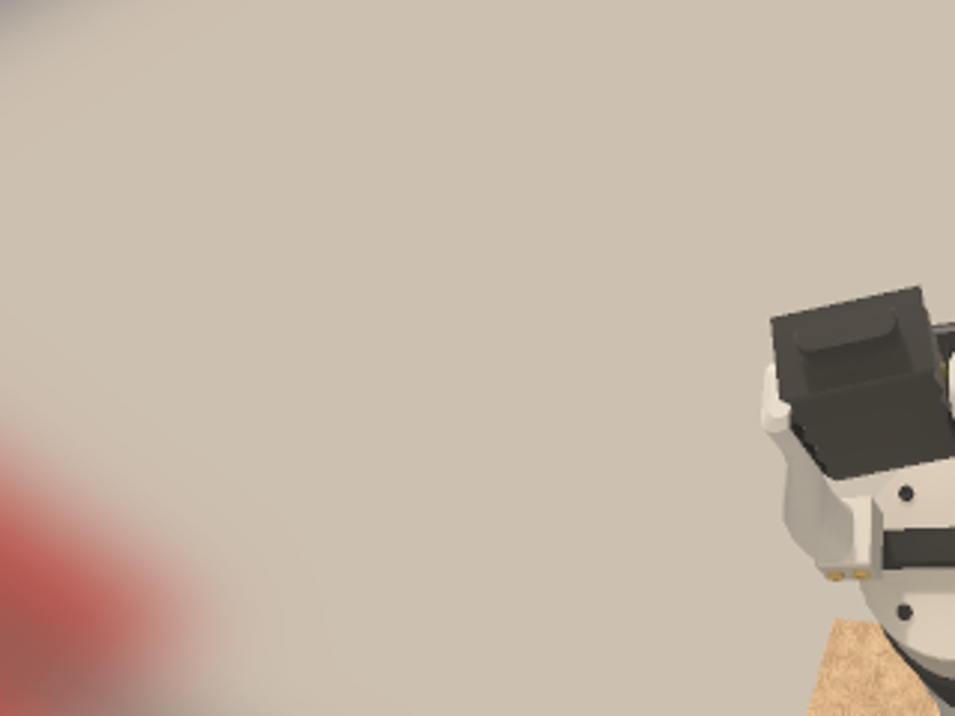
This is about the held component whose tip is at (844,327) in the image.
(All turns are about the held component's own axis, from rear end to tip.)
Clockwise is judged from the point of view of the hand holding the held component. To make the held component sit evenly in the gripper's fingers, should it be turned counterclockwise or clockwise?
Counterclockwise
